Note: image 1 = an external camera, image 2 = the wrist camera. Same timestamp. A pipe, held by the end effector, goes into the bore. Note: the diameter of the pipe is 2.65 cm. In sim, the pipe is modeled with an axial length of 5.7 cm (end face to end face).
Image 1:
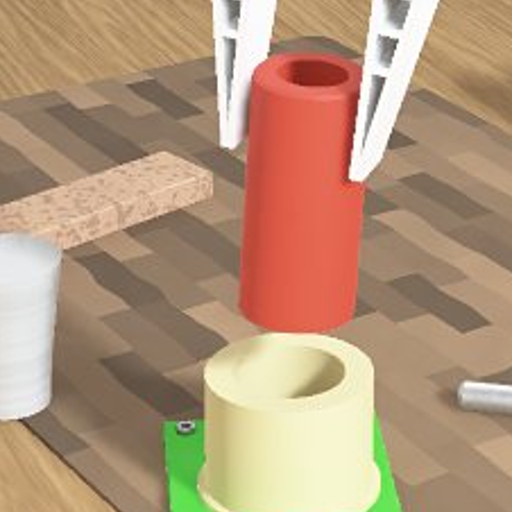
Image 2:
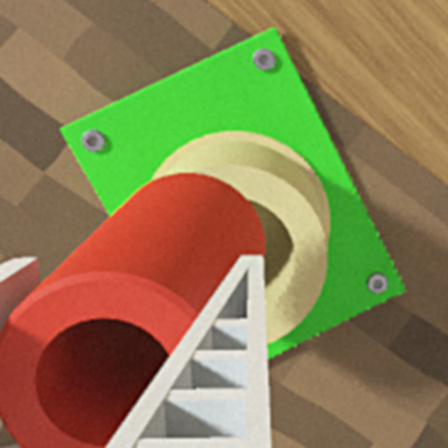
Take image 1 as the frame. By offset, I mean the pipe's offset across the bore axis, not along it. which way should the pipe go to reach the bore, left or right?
left
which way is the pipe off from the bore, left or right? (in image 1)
right
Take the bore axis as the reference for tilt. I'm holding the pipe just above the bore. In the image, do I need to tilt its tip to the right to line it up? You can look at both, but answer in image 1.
Yes
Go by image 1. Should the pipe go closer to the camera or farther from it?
Farther
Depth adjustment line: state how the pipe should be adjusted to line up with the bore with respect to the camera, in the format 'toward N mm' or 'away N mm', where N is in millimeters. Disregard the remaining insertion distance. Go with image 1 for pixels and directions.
away 11.1 mm
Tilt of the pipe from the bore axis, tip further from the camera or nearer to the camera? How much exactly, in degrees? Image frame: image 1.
further, 1 degree
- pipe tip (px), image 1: (296, 306)
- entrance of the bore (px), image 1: (289, 371)
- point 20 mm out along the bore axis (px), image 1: (289, 294)
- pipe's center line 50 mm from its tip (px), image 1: (310, 104)
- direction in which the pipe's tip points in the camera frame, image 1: [-0.09, 0.93, 0.36]
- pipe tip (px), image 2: (189, 245)
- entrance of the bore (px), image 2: (229, 260)
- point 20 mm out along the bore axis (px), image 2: (223, 292)
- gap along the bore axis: 22.5 mm
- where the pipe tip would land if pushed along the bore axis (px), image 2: (201, 214)
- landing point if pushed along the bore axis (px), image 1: (296, 393)
